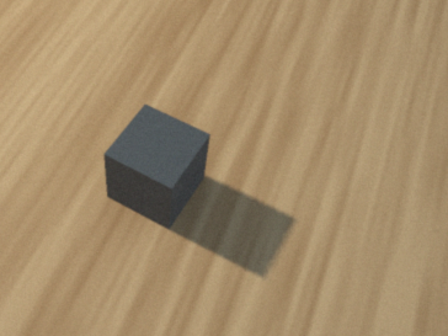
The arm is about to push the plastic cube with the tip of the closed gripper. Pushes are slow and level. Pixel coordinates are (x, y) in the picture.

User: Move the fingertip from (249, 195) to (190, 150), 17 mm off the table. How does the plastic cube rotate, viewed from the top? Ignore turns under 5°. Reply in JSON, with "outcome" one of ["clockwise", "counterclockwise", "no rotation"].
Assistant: {"outcome": "counterclockwise"}

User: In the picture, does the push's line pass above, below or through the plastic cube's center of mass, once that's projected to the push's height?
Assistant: Above it

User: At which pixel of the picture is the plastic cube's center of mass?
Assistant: (156, 166)

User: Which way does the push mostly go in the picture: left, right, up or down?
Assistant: left
